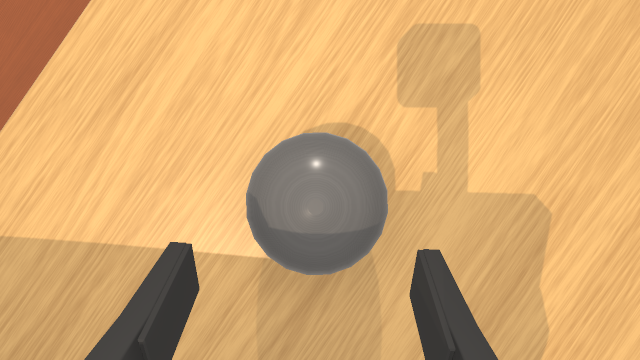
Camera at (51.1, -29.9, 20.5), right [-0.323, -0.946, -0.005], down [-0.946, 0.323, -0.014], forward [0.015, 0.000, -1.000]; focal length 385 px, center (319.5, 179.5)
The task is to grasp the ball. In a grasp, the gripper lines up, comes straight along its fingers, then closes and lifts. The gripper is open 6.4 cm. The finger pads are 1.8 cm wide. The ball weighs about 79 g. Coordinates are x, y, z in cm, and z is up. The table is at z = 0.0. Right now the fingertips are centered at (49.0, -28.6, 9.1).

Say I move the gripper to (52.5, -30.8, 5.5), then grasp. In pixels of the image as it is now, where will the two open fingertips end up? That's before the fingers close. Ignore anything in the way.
(249, 142) and (413, 147)

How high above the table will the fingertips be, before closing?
5.5 cm

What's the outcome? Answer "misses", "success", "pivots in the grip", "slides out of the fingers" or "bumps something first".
slides out of the fingers

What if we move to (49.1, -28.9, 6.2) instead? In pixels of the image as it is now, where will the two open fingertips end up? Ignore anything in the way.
(228, 244) and (400, 249)

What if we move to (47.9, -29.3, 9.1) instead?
(229, 292) and (446, 299)
